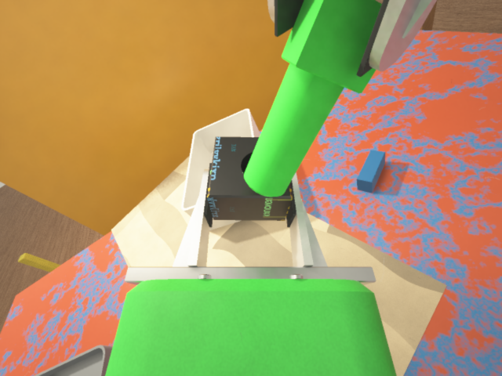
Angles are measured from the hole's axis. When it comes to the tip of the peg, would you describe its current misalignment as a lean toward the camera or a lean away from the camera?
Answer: Toward

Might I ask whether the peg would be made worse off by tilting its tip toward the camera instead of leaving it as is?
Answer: Yes

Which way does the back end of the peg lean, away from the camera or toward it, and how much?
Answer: Away from the camera, 22 degrees.

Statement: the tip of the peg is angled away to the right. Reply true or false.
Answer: false

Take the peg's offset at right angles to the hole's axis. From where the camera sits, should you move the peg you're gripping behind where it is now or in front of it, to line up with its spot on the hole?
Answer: Behind

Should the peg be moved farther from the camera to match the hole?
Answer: Yes

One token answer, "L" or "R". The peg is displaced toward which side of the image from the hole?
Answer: R

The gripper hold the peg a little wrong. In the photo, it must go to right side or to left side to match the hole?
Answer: Left side
